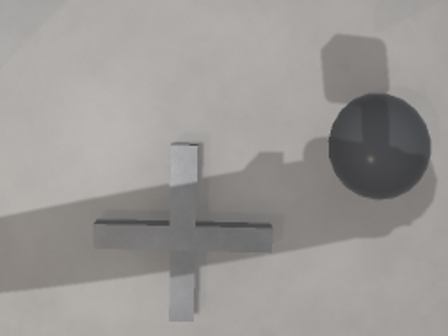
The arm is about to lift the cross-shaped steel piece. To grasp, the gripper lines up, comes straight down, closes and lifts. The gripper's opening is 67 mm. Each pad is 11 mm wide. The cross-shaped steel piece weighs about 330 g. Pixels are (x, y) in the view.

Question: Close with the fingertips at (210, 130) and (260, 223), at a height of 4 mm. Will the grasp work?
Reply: No.
